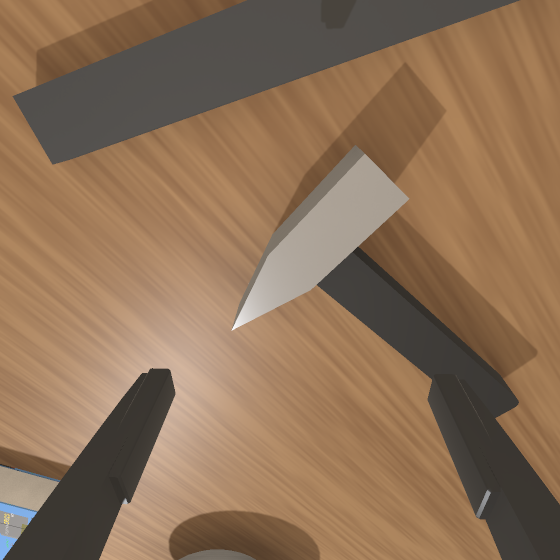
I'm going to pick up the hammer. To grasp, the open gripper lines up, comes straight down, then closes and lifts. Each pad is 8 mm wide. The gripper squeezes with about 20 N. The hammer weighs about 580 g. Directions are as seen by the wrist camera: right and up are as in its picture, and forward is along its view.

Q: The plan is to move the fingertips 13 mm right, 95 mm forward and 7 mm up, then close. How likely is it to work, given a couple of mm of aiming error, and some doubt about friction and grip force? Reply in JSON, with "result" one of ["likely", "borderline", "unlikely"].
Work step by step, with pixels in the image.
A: Open fingertips: [246, 321] and [381, 323]
Their height above the table: 14 mm
Way in: a finger hits the hammer at [234, 328].
Answer: {"result": "unlikely"}
